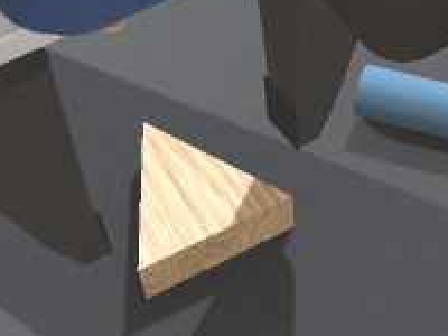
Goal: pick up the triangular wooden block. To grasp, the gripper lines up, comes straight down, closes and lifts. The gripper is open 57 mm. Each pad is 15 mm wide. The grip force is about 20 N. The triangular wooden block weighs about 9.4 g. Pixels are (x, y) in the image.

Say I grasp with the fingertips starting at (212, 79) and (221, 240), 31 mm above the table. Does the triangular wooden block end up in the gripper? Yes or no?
No
